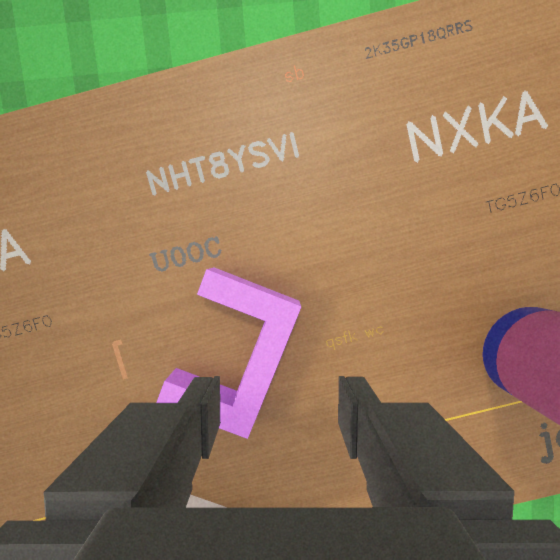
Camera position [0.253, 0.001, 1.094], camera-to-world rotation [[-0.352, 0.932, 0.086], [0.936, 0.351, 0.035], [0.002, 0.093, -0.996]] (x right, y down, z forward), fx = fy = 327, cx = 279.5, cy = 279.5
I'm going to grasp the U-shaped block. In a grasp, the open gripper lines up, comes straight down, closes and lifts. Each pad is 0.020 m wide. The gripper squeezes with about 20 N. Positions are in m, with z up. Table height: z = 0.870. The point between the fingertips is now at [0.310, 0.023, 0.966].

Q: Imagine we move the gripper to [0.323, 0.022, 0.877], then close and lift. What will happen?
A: It's held firmly, and lifts cleanly.
